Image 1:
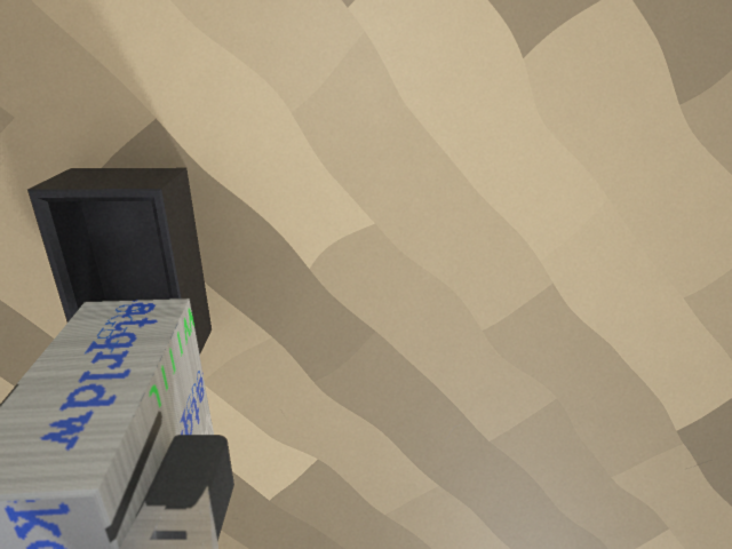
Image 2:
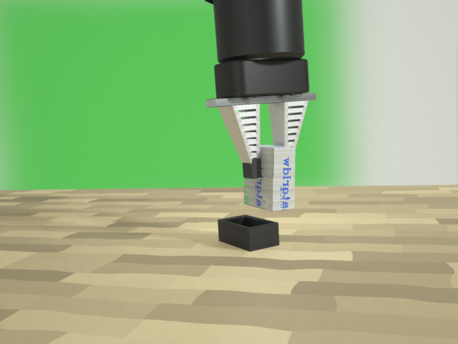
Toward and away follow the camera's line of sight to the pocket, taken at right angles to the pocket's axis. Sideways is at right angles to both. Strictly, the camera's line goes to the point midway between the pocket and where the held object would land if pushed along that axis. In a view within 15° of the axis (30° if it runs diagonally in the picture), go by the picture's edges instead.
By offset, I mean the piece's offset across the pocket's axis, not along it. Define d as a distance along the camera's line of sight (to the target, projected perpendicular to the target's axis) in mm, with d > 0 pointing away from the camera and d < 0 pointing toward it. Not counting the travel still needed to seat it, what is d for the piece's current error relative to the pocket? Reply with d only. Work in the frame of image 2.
-7
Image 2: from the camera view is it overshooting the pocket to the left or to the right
to the right
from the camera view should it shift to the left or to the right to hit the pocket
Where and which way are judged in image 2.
to the left
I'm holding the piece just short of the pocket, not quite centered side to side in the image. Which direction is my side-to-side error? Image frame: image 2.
Rightward.
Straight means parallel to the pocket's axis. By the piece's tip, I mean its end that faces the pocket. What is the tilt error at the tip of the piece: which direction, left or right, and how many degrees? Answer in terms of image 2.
Left, 3°
